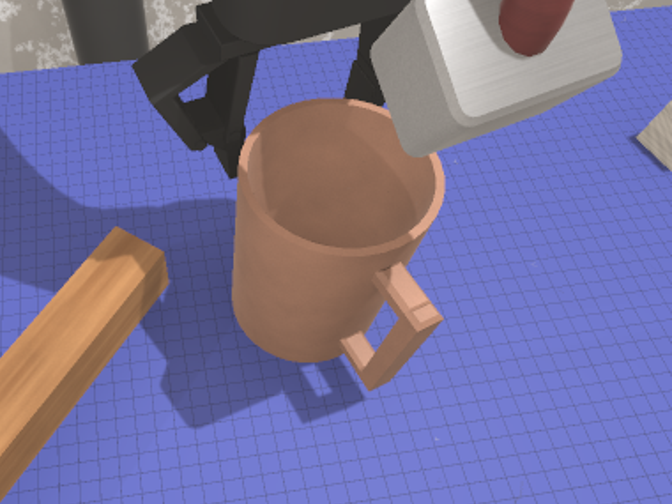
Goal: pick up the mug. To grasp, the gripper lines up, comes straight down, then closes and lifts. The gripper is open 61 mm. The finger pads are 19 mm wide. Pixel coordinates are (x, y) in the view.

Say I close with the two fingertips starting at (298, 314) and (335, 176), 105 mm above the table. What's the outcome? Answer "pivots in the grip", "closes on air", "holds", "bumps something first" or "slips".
closes on air
